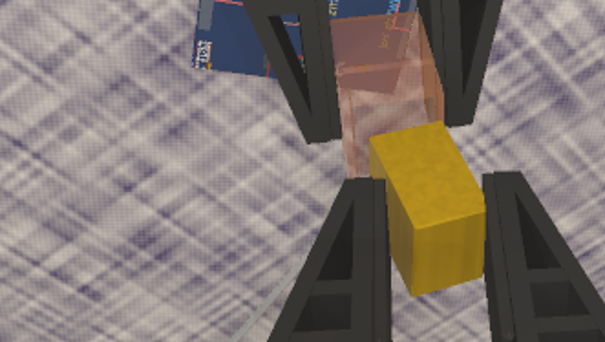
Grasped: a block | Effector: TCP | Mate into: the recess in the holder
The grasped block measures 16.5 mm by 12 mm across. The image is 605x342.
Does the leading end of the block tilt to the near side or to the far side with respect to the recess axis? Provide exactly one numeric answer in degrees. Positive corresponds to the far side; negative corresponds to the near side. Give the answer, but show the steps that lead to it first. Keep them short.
If it were straight, the block would be seen about 41° from end-on
It's seen about 49° from end-on
Its tail end leans 49 - 41 = 8° to the far side, so its leading end points to the near side
=> -8
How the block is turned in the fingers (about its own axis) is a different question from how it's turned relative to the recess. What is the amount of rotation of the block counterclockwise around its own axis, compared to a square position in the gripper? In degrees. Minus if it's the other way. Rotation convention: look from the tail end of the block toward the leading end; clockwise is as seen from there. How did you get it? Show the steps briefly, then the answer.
Across its leading end, its midline runs from (368, 172) to (438, 155)
Square in the fingers, that would run from (368, 174) to (438, 154)
So it's rolled about 4° clockwise
=> -4
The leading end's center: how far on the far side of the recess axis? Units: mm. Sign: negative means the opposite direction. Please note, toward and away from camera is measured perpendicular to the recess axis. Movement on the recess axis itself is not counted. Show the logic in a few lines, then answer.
Leading end at (403, 164), recess at (396, 144)
Gap along the axis ≈ 2.1 mm
Pushed straight in, it lands at (401, 156)
Its miss has a component of 12.3 px to the far side
Scale that way ≈ 4.74 px/mm
Offset = 12.3 / 4.74 = 2.6 mm
=> +2.6
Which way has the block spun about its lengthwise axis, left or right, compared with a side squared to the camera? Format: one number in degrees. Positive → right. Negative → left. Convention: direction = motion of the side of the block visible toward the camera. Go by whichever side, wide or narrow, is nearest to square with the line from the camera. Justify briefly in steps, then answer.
Across its leading end, its midline runs from (368, 172) to (438, 155)
Square to the camera, that would run from (370, 181) to (437, 147)
So it's rolled about 20° right
=> +20
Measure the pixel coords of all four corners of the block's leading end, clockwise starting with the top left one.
(368, 135), (440, 118), (436, 190), (368, 207)
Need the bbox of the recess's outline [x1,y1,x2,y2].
[352, 97, 436, 189]
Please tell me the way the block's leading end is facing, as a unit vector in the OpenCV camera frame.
[-0.42, -0.70, 0.57]
